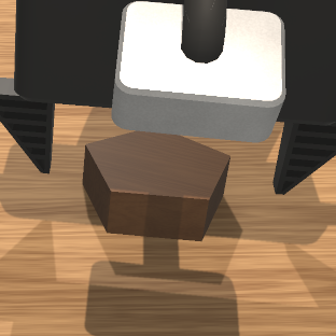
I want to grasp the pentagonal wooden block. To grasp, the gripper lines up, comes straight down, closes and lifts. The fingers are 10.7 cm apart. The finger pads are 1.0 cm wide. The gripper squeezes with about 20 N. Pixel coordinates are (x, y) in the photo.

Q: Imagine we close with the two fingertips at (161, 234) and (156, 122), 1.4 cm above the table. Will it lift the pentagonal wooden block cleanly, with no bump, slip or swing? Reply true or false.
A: true
